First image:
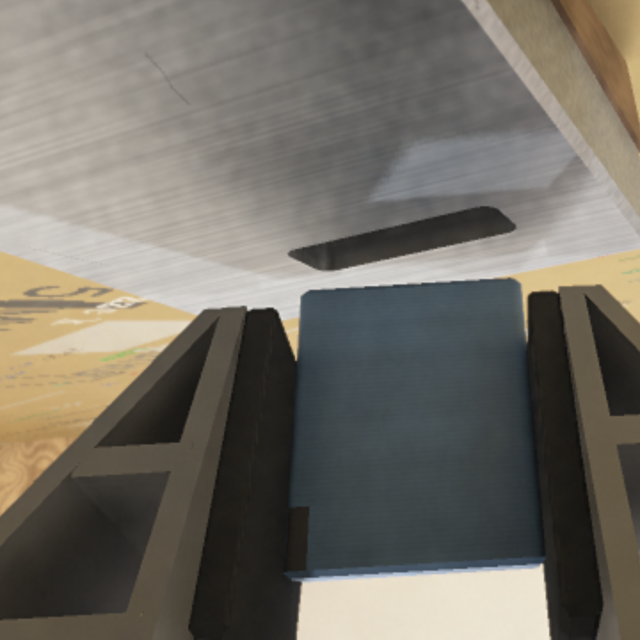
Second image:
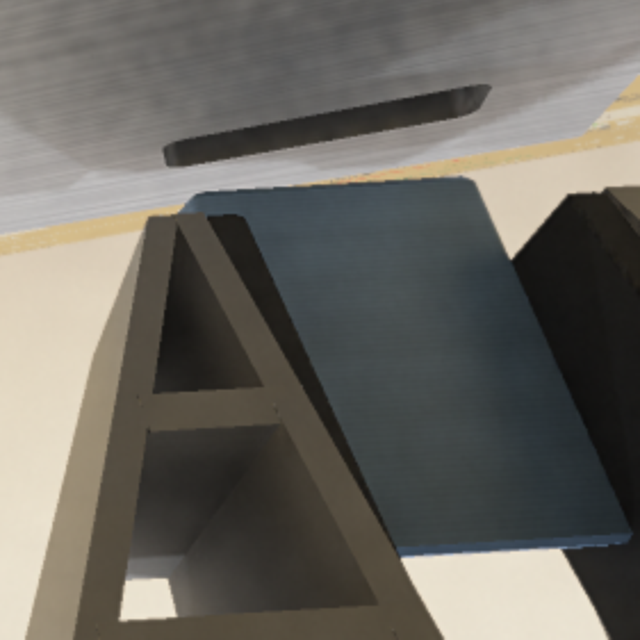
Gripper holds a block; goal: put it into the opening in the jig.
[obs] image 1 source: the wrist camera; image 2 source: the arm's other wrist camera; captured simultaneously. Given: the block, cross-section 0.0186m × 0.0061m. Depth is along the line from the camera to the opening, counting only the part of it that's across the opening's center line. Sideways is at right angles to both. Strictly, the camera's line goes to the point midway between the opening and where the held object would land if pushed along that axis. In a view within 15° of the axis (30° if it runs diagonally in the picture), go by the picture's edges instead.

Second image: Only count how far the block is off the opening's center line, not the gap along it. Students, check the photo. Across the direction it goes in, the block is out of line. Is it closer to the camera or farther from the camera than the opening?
Farther
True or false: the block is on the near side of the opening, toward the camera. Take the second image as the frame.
False
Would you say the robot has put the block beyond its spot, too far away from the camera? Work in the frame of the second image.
Yes
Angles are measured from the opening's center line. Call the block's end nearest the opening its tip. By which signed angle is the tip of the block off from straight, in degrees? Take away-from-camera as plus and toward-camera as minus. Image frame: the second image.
+3°
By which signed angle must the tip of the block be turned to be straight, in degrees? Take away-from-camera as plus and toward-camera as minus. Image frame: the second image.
-3°
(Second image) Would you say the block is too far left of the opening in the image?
Yes
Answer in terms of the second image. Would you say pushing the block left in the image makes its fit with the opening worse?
Yes
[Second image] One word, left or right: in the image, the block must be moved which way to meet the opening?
right
